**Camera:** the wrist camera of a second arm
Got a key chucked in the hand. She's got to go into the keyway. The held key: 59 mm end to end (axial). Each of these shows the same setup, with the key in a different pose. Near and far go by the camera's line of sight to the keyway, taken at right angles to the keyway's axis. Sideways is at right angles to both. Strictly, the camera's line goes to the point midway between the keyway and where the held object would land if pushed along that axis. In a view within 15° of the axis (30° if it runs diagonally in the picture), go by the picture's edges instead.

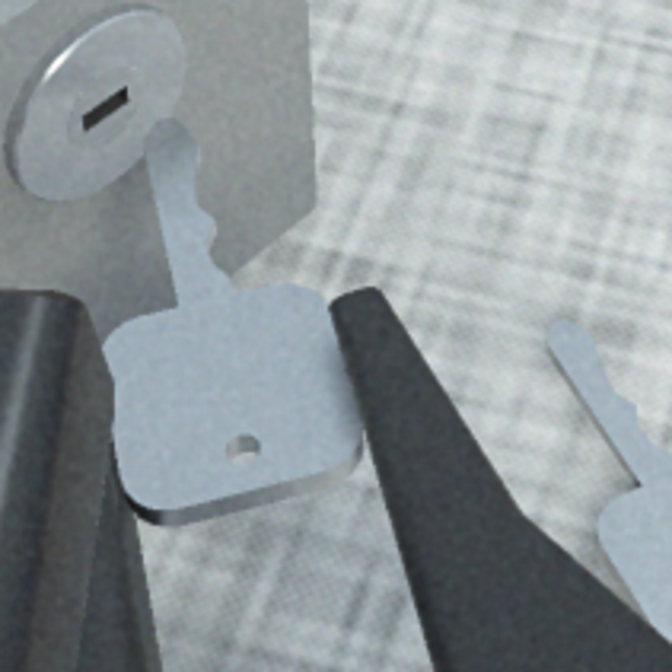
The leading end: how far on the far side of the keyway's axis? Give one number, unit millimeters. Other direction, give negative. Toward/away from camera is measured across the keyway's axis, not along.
2
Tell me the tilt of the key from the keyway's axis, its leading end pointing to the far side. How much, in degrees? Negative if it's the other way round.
18
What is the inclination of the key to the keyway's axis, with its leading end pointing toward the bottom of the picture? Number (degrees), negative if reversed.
-27
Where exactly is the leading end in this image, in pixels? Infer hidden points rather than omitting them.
[165, 125]
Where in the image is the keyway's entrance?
[105, 108]

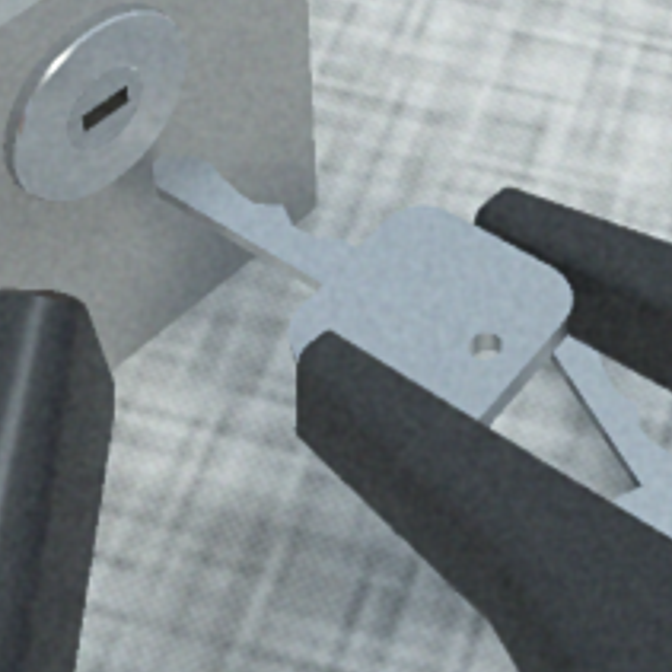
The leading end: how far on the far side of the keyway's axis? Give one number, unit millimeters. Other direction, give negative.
1
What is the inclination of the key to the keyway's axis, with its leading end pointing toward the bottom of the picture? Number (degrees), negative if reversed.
6
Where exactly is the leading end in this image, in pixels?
[159, 164]
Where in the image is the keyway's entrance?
[105, 108]

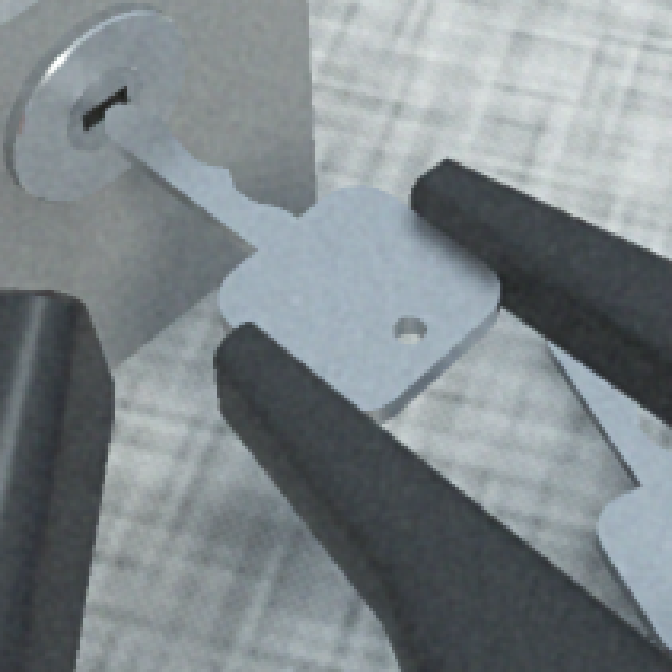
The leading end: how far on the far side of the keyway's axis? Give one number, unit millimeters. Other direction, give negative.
0
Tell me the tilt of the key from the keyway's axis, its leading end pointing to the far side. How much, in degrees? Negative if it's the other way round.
0
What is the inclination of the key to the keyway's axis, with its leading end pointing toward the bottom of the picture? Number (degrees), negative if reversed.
0
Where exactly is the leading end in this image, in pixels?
[111, 113]
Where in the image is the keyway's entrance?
[105, 108]

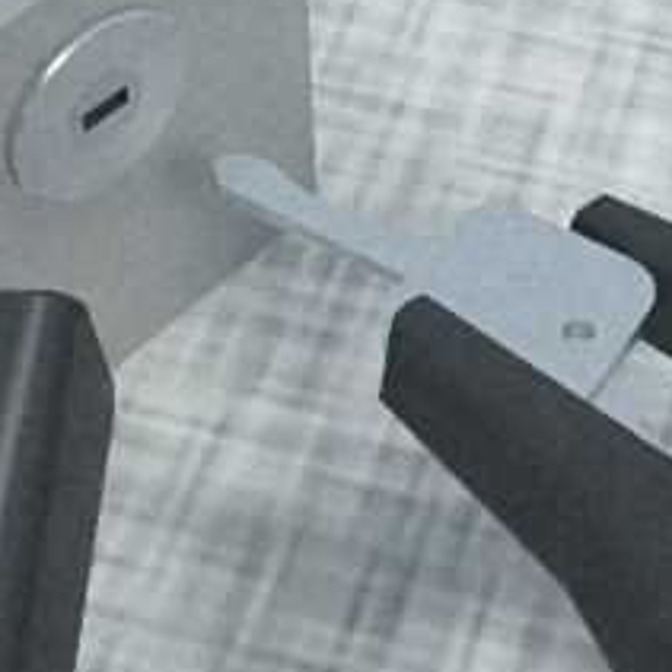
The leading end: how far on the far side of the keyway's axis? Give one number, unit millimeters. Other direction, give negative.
3
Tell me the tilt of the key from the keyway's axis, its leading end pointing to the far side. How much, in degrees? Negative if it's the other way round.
-4
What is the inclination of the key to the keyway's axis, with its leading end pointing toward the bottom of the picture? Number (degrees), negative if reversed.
9
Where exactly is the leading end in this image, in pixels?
[217, 165]
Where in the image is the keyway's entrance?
[105, 108]

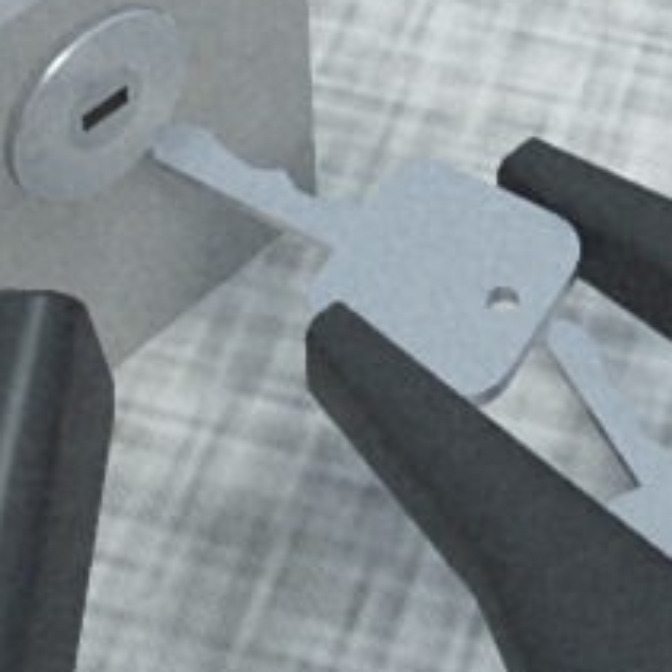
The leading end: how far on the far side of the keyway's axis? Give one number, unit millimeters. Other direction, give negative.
2
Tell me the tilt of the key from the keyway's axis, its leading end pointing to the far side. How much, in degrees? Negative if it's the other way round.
-4
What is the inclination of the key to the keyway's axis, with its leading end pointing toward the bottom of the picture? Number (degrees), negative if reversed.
9
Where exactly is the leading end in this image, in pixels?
[153, 134]
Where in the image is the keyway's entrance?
[105, 108]

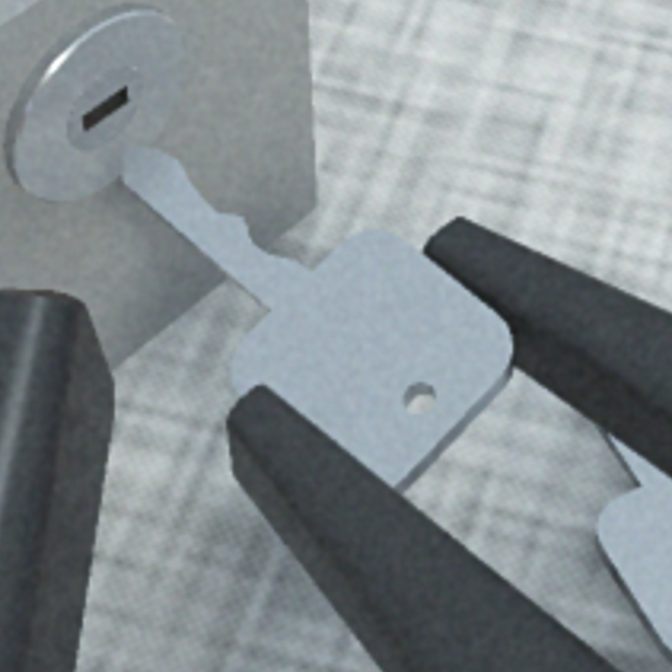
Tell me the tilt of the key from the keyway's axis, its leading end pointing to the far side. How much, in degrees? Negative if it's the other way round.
0
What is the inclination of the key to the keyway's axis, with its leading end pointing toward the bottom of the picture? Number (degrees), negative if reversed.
-3
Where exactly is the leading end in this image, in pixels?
[130, 155]
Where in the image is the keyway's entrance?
[105, 108]

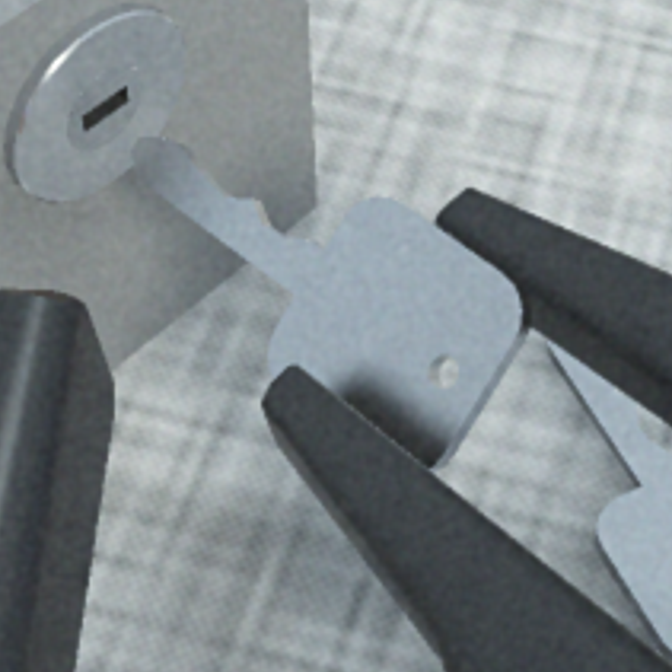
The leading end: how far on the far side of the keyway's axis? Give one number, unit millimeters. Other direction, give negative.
2
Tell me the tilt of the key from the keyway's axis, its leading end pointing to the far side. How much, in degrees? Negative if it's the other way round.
-2
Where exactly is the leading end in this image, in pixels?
[139, 144]
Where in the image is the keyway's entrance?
[105, 108]

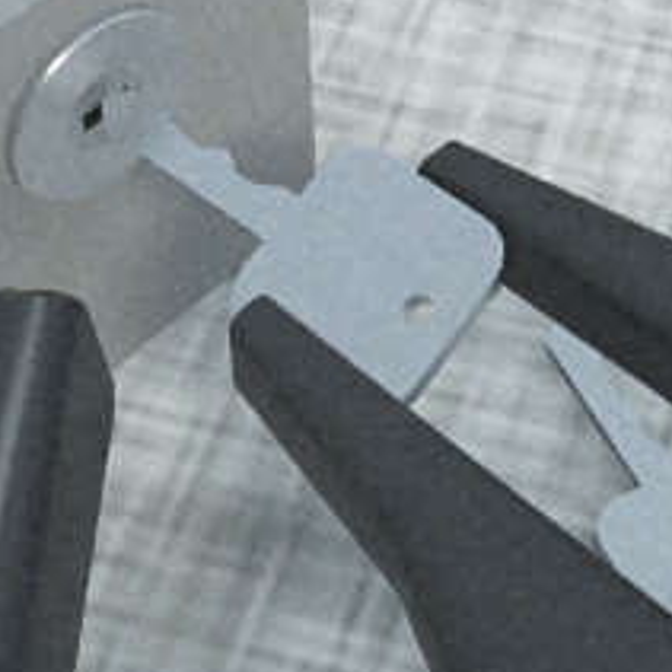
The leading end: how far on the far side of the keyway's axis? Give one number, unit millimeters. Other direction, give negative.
-2
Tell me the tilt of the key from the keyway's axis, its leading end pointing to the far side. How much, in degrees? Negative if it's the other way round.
-1
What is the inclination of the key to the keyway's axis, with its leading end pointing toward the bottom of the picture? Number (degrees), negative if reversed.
2
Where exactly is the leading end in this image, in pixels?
[109, 100]
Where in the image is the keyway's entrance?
[105, 108]
